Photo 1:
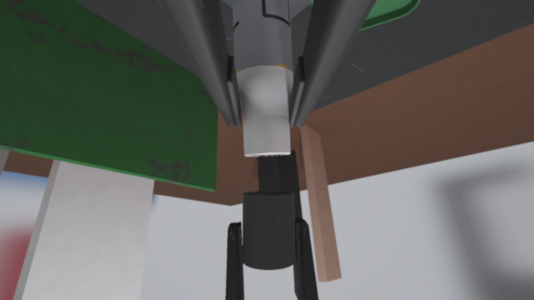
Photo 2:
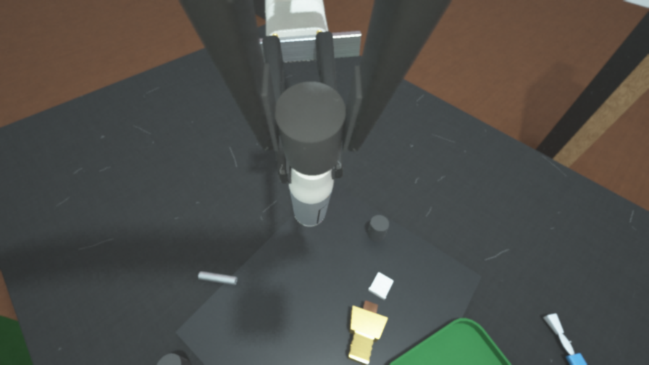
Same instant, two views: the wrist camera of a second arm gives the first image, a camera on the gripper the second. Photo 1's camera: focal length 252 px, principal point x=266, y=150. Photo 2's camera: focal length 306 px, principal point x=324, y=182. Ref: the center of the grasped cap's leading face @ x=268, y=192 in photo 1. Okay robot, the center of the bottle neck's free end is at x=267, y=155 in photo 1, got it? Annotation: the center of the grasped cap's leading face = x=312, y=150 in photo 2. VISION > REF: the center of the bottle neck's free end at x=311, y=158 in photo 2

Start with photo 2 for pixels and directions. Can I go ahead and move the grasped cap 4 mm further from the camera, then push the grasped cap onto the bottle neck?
No. Tilt the grasped cap's rear end 2 deg to the right, pivoting on its leading end. Then make that move, and slide it straight on.
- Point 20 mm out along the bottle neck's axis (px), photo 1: x=269, y=197
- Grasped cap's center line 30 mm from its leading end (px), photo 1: x=268, y=256
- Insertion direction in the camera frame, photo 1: [-0.04, -1.00, 0.06]
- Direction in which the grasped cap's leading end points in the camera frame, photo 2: [-0.01, 0.34, 0.94]
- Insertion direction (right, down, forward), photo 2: [-0.05, 0.31, 0.95]
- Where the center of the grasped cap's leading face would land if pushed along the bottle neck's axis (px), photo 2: x=311, y=165
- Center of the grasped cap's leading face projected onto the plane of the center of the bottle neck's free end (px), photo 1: x=266, y=155

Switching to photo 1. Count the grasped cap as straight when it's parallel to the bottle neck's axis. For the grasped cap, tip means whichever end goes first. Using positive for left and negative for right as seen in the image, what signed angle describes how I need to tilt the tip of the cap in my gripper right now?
2°

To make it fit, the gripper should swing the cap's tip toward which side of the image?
Left
